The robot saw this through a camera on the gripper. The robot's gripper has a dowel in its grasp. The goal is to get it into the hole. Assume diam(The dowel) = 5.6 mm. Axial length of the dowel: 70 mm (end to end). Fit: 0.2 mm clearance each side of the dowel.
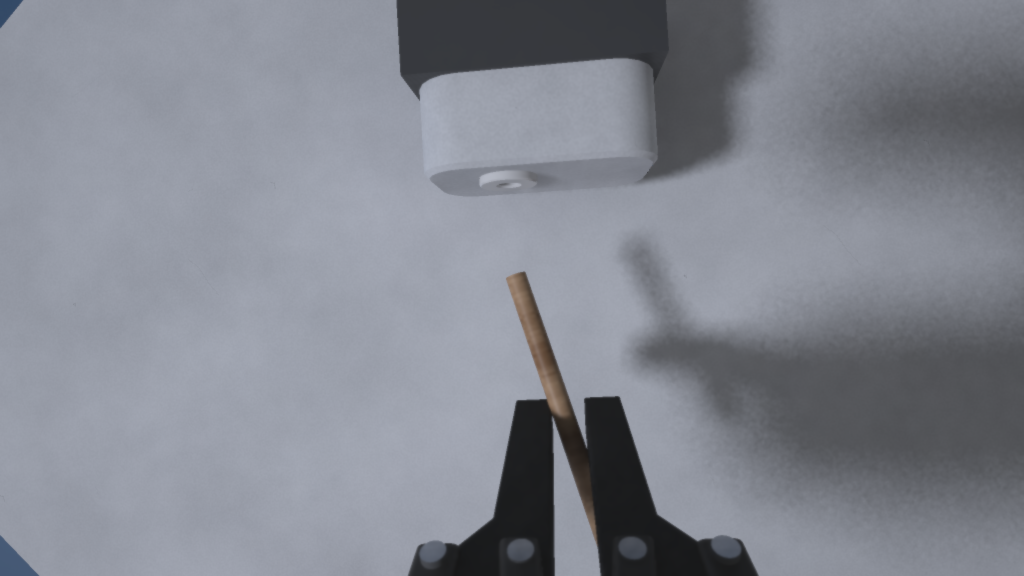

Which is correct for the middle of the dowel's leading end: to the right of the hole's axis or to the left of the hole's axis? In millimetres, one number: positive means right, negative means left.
0
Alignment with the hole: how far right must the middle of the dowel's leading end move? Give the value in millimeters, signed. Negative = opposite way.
0
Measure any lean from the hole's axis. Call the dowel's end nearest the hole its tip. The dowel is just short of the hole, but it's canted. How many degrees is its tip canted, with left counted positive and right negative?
+16°
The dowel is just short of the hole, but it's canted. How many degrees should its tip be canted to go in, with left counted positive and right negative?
-16°
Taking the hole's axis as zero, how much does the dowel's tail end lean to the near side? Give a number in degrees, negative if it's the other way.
9
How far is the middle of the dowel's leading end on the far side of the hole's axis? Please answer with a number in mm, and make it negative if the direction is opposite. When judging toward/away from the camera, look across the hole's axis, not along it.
-9
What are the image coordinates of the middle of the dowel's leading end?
[515, 275]
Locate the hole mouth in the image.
[508, 185]
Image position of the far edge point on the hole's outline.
[509, 187]
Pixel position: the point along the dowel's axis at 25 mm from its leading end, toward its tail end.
[546, 365]
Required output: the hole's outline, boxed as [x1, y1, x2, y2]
[498, 183, 519, 187]
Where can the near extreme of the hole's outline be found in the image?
[508, 183]
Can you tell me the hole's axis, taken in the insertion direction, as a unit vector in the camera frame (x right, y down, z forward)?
[-0.06, -1.00, 0.01]
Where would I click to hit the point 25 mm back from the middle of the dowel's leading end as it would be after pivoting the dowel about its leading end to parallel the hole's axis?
[520, 369]
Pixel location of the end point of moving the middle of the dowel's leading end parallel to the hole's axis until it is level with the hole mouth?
[510, 178]
